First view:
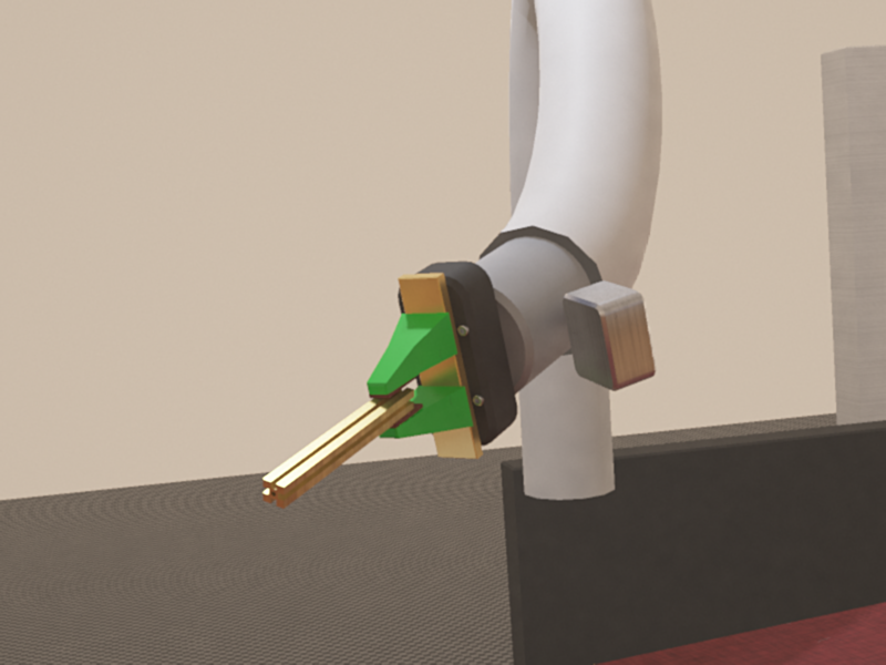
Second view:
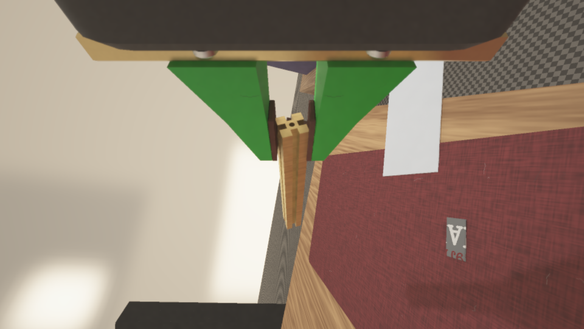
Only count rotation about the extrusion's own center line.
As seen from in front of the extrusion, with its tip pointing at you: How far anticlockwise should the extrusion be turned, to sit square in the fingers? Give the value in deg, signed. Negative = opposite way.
17.4
